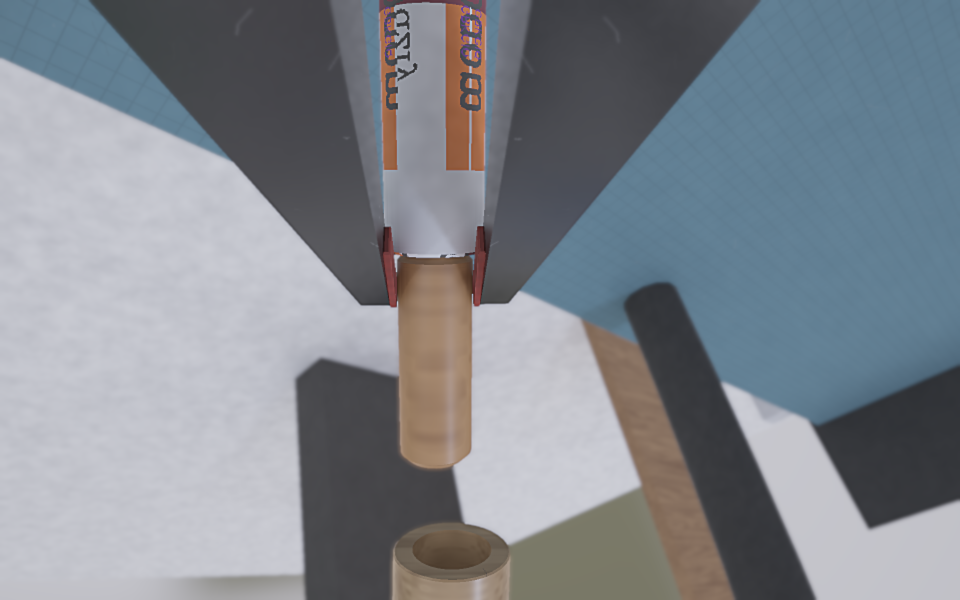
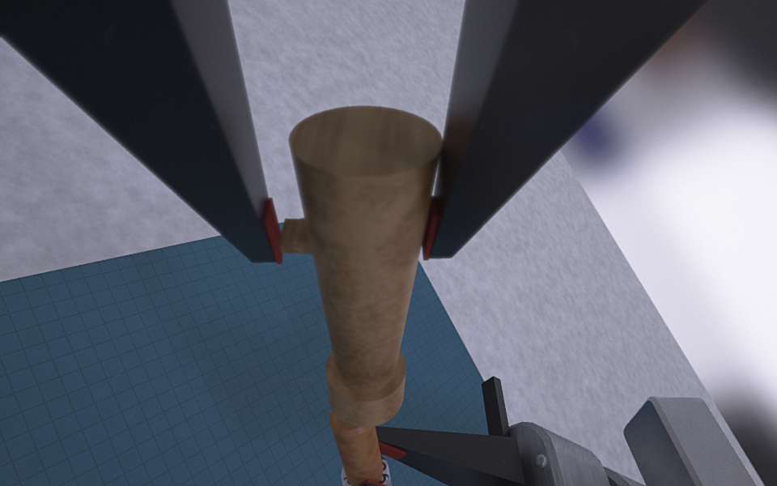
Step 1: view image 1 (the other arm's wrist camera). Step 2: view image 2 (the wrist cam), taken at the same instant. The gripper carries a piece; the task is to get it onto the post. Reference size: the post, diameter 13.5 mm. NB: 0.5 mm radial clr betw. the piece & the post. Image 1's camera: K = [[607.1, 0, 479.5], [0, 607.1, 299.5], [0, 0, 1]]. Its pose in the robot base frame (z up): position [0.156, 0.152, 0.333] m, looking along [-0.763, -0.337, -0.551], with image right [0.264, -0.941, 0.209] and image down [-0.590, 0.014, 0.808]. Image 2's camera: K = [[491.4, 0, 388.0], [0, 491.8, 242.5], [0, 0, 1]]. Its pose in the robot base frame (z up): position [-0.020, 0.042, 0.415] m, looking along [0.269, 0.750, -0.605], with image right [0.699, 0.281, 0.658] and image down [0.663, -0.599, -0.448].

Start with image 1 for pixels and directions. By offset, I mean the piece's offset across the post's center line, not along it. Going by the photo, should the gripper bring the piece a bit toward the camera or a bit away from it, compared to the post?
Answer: A bit away from the camera, 6.8 mm.
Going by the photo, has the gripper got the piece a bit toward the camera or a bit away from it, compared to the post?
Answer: A bit toward the camera, 6.8 mm.
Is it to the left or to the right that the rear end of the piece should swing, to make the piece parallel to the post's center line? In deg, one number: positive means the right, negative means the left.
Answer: 1
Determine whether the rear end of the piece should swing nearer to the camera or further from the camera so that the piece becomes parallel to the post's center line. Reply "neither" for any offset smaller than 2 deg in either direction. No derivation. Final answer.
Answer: further
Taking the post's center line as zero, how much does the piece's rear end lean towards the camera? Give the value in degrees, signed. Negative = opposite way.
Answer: 7
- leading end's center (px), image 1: (451, 548)
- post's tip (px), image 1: (436, 455)
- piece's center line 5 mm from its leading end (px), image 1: (451, 574)
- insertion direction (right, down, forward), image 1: [0.01, -0.98, -0.21]
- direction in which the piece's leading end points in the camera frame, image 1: [0.03, -1.00, -0.09]
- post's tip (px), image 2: (350, 414)
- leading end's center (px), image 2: (365, 393)
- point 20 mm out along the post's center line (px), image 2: (340, 376)
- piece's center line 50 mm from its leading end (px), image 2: (366, 260)
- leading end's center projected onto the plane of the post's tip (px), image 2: (371, 421)
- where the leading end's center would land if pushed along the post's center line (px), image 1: (451, 472)
